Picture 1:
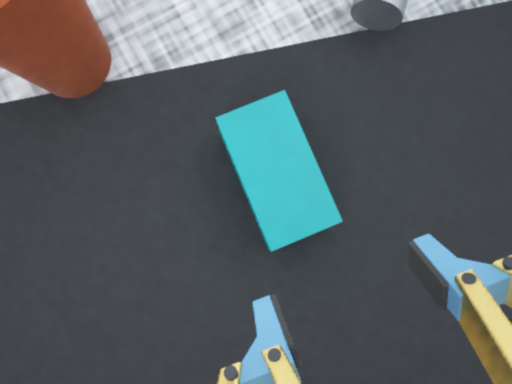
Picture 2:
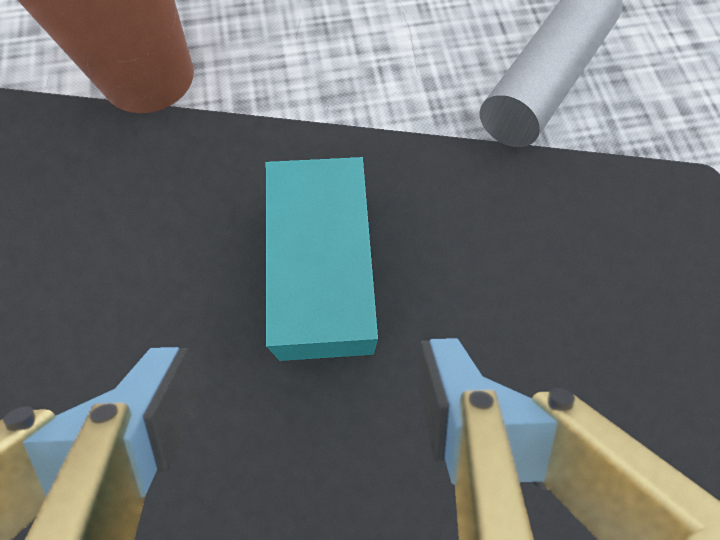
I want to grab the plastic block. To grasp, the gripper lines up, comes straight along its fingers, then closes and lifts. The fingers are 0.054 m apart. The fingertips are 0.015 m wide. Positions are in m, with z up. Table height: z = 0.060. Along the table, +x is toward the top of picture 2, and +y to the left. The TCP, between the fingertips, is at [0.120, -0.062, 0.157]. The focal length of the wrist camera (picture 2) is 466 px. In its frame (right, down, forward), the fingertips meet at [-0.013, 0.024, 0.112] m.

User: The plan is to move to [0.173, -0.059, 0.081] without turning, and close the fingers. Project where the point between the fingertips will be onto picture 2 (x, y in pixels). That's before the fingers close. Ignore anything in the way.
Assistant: [320, 268]

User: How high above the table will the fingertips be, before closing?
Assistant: 0.021 m

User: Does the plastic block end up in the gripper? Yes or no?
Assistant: Yes
